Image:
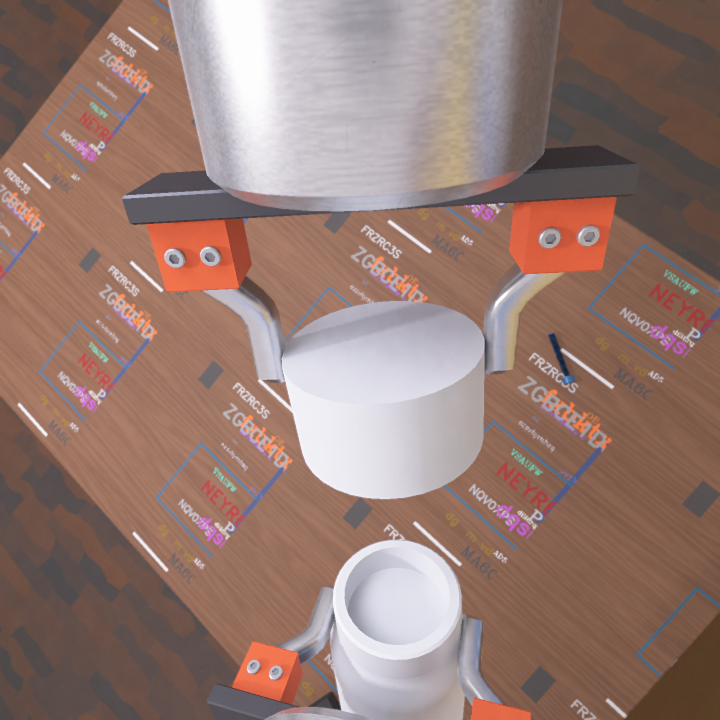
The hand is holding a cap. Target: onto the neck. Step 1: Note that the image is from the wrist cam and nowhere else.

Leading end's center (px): (391, 431)
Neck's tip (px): (396, 591)
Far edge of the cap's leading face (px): (388, 381)
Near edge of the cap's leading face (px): (394, 499)
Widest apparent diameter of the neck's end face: 124 px
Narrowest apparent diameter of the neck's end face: 114 px
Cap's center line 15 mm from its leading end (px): (386, 389)
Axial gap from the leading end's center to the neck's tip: 70.6 mm
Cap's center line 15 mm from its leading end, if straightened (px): (389, 389)
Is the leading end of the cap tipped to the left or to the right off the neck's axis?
Right
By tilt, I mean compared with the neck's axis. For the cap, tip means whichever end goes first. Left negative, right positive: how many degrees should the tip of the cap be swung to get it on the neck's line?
-3°
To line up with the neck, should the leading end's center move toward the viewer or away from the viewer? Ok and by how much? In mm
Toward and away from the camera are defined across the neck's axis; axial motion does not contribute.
4.9 mm toward
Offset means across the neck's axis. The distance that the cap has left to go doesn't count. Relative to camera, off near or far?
Far
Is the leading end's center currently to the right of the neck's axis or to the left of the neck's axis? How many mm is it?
0.6 mm right
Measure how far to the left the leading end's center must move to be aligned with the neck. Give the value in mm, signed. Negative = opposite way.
0.6
